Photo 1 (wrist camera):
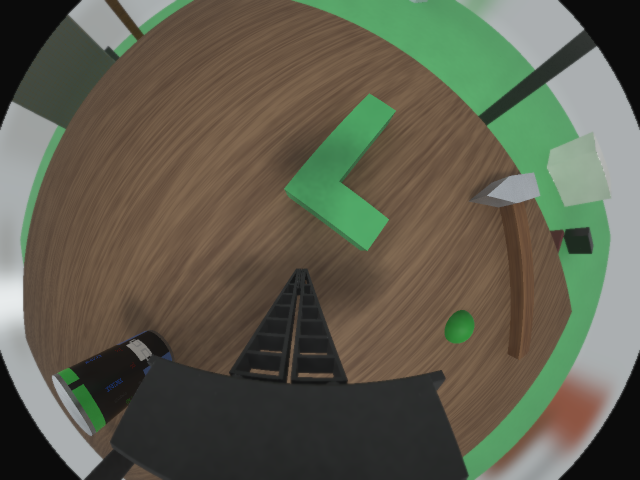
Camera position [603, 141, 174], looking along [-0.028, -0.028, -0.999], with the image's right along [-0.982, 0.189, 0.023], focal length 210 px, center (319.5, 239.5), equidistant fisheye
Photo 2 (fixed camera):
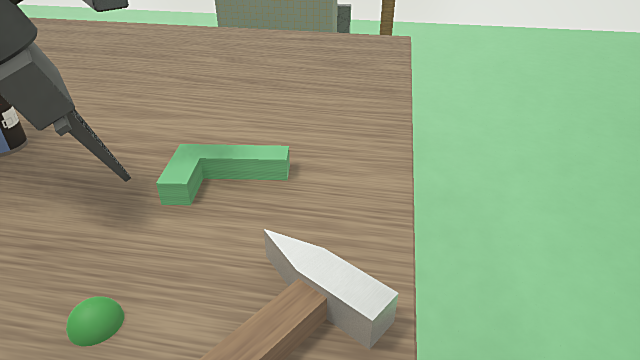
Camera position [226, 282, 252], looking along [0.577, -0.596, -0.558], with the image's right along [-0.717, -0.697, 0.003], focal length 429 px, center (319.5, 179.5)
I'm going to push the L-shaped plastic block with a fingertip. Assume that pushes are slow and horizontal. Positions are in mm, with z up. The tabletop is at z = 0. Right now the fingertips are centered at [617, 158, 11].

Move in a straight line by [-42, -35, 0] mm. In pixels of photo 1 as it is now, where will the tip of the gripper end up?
[346, 217]

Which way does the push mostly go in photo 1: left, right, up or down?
up

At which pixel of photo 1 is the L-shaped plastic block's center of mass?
[346, 167]

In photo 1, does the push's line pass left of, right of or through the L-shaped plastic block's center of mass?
Right of it

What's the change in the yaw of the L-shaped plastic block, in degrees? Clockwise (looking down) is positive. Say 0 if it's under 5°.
-8
